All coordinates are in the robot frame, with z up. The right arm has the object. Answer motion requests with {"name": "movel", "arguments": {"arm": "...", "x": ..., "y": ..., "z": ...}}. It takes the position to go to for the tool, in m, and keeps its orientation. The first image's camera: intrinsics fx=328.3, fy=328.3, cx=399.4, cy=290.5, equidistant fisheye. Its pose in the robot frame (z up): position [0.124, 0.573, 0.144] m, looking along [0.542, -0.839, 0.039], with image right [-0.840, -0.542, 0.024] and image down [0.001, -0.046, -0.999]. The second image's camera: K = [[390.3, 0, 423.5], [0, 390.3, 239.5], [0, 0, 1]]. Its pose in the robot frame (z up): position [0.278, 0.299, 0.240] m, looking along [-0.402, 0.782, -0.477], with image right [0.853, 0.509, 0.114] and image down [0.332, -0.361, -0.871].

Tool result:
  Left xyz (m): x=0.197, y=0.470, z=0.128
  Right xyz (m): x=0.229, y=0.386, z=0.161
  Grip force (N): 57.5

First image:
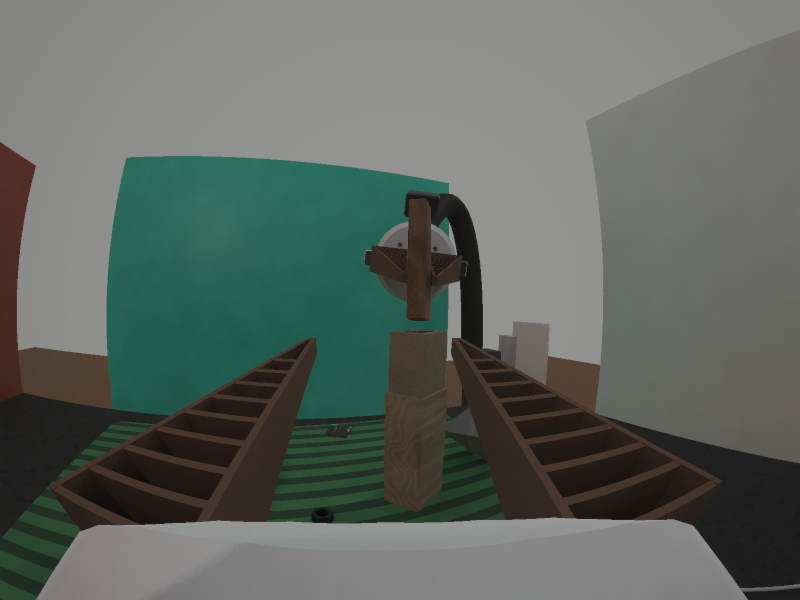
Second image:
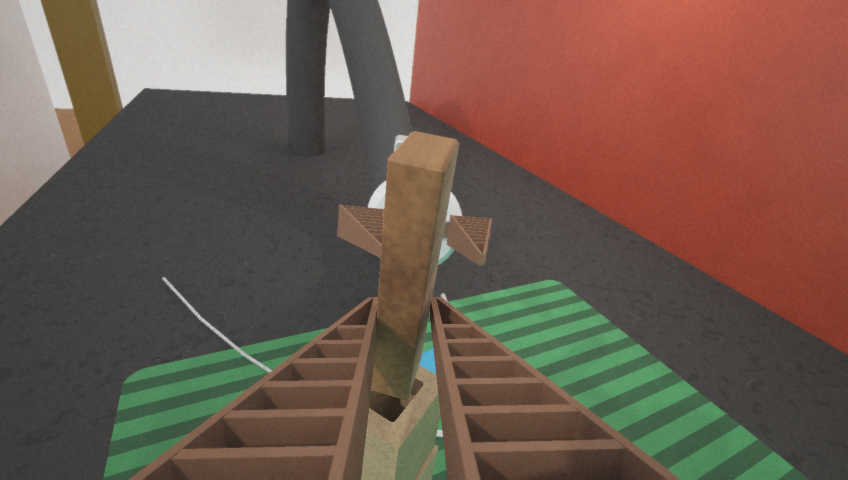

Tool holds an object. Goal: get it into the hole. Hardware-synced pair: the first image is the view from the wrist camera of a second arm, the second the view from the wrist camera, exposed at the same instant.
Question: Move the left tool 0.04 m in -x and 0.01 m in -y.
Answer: {"name": "movel", "arguments": {"arm": "left", "x": 0.157, "y": 0.460, "z": 0.128}}
